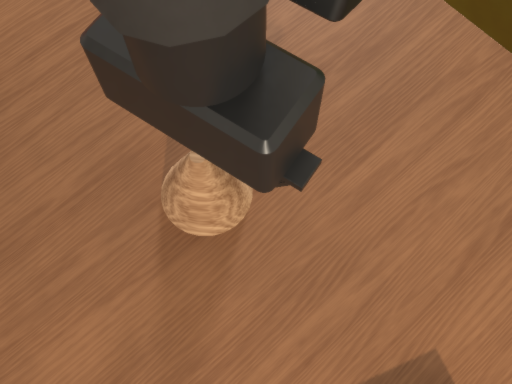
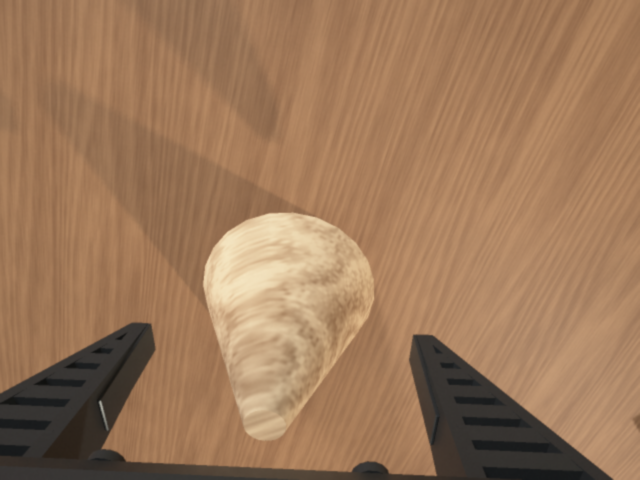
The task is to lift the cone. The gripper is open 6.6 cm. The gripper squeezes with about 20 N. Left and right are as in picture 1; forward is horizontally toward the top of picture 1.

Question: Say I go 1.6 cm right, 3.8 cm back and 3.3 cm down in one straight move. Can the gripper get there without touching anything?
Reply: No
